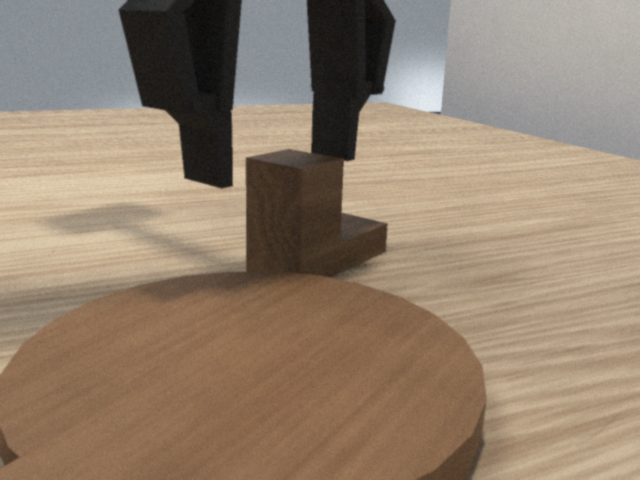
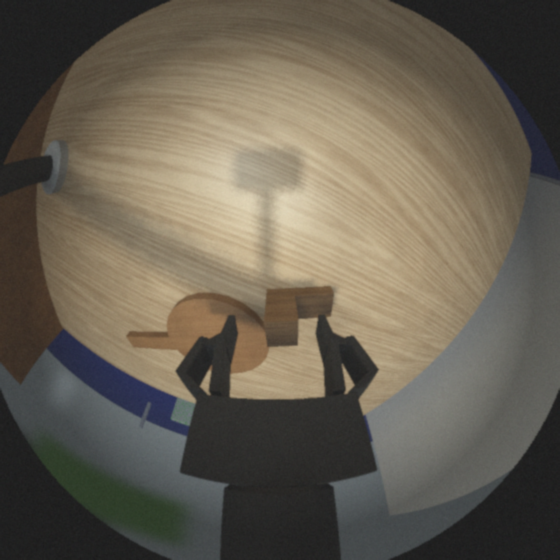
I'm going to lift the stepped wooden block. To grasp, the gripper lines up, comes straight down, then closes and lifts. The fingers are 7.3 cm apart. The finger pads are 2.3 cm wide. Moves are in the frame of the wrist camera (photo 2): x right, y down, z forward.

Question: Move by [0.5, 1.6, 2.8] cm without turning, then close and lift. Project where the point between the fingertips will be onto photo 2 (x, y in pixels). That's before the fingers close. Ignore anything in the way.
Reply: [281, 333]

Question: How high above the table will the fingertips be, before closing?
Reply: 3.2 cm

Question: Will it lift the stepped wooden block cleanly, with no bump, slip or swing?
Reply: Yes
